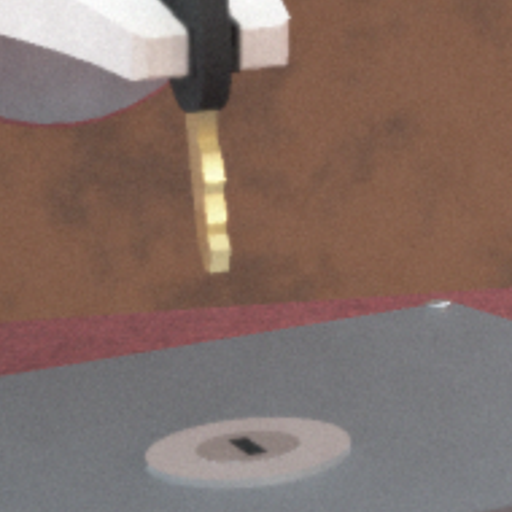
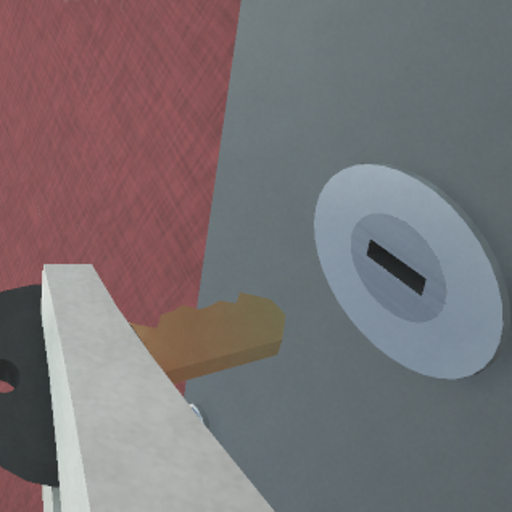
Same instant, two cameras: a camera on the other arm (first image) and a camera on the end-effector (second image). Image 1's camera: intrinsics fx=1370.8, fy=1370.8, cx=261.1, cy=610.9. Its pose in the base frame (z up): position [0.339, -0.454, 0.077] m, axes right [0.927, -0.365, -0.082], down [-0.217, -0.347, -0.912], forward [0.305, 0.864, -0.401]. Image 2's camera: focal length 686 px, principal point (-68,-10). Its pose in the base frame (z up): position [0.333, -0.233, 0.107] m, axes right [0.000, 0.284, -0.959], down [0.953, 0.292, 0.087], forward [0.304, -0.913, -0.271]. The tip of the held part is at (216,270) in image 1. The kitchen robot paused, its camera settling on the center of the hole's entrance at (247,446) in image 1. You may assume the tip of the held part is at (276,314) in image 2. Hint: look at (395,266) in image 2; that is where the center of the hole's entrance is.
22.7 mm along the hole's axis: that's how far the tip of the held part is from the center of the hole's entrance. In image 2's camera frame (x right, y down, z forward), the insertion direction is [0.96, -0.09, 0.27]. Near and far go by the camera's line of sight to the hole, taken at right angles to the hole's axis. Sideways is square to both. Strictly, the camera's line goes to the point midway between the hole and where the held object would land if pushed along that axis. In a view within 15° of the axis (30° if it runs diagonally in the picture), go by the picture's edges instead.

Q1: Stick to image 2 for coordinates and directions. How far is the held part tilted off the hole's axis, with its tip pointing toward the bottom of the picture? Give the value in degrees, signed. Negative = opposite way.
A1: 0
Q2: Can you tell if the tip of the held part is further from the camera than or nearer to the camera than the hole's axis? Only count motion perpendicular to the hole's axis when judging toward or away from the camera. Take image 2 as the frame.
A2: nearer
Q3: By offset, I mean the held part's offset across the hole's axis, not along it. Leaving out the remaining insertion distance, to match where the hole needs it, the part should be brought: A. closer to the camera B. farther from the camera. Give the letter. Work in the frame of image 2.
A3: B
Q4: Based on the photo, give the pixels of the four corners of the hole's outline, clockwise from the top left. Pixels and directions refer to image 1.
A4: (226,440), (246,437), (269,452), (249,456)
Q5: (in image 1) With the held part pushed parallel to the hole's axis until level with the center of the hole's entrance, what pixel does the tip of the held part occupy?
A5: (232,441)
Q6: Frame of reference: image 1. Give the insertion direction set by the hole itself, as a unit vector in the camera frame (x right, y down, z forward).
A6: [0.08, 0.91, 0.40]
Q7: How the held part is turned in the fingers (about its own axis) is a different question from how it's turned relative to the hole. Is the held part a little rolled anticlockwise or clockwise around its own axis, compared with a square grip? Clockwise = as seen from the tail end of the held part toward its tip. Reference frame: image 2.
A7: clockwise
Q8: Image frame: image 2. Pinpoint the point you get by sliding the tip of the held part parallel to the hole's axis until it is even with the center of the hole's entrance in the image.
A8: (418,277)
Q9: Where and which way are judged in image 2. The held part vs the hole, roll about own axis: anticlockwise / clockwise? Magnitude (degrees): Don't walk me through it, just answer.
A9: clockwise, 5 deg
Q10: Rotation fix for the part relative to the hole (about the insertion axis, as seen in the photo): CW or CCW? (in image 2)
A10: CCW
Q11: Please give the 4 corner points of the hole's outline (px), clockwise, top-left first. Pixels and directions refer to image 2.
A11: (370,238), (426,278), (422,296), (366,255)
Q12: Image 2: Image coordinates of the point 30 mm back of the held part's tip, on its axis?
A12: (51,372)
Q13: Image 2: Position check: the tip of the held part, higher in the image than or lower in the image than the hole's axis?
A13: lower
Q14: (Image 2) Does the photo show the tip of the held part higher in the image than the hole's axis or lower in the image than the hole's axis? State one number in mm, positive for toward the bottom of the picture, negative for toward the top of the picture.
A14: 1.9
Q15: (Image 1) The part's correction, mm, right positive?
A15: 1.9 mm
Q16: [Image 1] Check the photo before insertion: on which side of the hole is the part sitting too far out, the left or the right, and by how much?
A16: The left, 1.9 mm
